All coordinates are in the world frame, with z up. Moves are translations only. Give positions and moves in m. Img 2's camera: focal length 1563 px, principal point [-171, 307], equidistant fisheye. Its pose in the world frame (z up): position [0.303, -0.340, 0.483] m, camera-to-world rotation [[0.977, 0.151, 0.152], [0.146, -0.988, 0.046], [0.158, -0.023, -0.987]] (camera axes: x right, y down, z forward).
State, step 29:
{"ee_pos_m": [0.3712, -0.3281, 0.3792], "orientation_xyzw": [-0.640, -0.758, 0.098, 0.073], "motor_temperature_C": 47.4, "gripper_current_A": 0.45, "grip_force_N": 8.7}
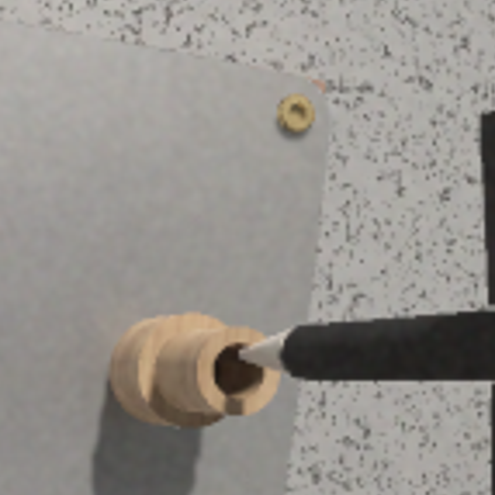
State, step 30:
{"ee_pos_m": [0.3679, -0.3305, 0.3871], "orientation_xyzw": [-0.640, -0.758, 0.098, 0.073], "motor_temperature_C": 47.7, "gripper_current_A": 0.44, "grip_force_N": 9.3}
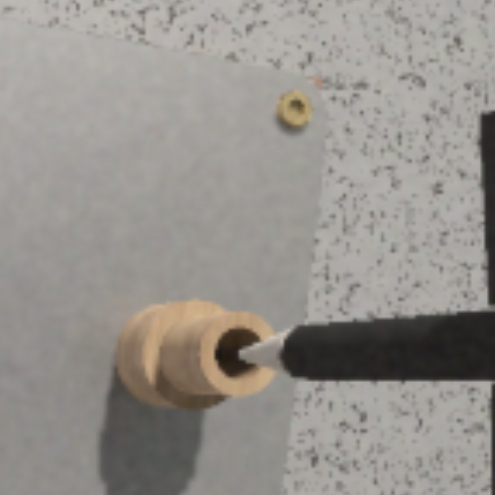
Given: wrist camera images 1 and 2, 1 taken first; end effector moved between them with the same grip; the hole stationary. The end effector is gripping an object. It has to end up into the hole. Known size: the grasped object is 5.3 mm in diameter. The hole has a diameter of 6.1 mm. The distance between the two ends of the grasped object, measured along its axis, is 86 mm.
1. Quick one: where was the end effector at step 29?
[0.3712, -0.3281, 0.3792]
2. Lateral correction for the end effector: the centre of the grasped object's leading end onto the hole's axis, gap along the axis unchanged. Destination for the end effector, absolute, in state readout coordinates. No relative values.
[0.3706, -0.3299, 0.3874]
